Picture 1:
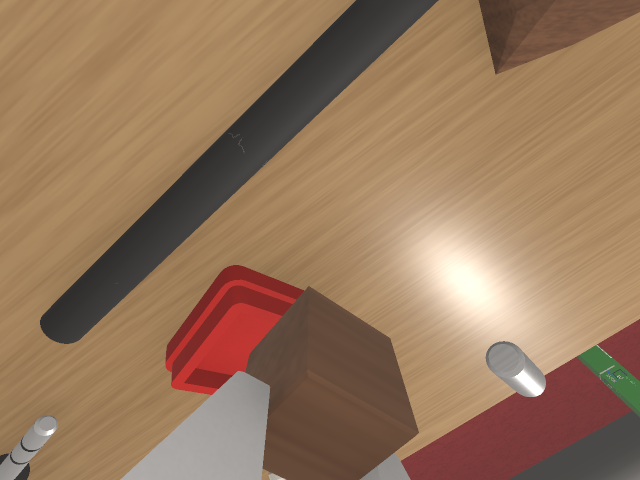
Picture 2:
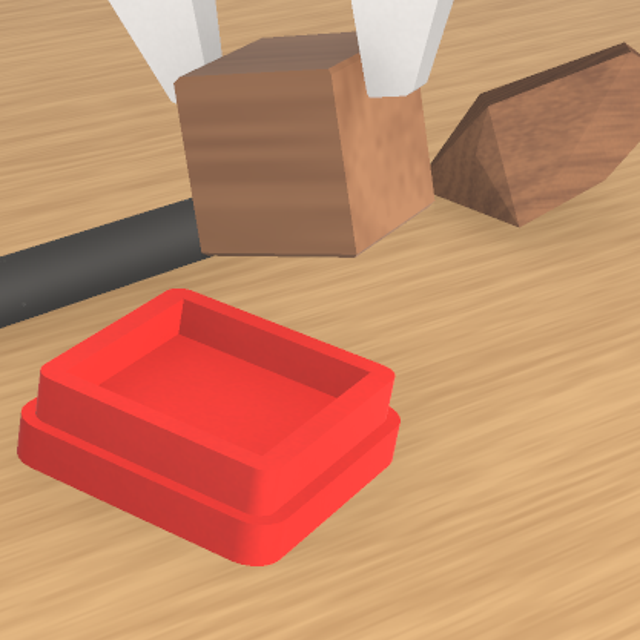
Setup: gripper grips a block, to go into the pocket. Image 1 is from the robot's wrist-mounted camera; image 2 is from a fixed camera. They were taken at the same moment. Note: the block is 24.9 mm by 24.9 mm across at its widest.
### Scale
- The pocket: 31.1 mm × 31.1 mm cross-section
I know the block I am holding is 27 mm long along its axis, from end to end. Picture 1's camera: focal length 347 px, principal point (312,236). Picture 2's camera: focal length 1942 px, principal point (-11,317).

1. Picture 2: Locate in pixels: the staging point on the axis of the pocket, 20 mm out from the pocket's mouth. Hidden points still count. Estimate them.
(240,242)
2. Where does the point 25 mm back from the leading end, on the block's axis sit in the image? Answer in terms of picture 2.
(294,63)
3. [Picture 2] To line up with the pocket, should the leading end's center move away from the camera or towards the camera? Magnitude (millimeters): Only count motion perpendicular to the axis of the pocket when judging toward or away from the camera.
Towards, 22.5 mm
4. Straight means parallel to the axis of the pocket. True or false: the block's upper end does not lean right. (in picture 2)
true
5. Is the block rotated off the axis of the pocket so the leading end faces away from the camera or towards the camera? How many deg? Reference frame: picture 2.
Towards, 8°
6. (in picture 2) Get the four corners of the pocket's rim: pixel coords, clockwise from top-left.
(65,371), (183,298), (370,372), (262,456)
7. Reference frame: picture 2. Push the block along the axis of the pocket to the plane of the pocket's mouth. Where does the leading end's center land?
(304,313)
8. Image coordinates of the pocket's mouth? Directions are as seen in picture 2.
(220,371)
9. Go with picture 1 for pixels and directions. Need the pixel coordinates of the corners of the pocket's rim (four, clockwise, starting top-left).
(240,312), (325,339), (270,397), (183,383)
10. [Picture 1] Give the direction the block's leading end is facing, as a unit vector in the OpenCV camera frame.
[0.00, -0.41, 0.91]
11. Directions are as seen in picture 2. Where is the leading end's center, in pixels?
(319,231)
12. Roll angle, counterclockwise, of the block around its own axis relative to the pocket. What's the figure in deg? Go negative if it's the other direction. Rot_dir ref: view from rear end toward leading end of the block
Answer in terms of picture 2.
0
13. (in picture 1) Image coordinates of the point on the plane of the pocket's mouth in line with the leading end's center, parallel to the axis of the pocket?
(305,305)
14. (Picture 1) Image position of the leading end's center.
(319,344)
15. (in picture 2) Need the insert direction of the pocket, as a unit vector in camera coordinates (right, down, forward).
[-0.08, 0.88, 0.46]
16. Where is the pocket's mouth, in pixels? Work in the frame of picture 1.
(257,360)
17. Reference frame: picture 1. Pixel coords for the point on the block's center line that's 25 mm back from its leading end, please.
(321,437)
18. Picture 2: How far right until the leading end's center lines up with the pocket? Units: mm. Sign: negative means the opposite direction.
-10.4
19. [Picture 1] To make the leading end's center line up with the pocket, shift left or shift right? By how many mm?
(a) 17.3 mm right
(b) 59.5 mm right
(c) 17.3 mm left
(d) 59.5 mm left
c
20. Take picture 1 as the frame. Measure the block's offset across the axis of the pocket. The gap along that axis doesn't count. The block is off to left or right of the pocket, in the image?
Right
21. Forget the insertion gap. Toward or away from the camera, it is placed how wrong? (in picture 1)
Too much toward the camera
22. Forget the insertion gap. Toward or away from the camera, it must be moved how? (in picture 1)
Away from the camera
